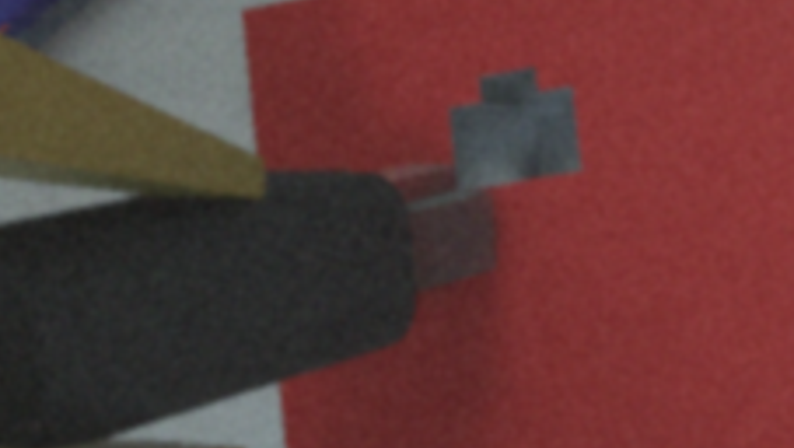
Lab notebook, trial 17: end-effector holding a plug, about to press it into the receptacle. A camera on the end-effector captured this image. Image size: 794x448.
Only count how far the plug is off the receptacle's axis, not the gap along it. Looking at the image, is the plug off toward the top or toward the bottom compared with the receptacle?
It's off toward the bottom of the image.

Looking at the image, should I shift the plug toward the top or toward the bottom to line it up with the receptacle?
Shift it toward the top of the image.

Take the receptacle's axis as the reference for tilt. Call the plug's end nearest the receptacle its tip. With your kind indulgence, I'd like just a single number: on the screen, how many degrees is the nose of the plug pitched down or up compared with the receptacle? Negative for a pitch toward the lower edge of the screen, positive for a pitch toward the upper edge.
+9.5°

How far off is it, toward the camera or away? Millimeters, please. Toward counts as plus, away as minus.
-6 mm

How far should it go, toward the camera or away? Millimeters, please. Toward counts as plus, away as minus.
+6 mm

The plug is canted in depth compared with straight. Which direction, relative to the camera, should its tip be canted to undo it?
Away from the camera

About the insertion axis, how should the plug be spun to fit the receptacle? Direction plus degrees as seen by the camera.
CCW 8.9°

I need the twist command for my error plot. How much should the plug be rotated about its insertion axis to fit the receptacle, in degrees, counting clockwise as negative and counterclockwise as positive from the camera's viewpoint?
8.9°
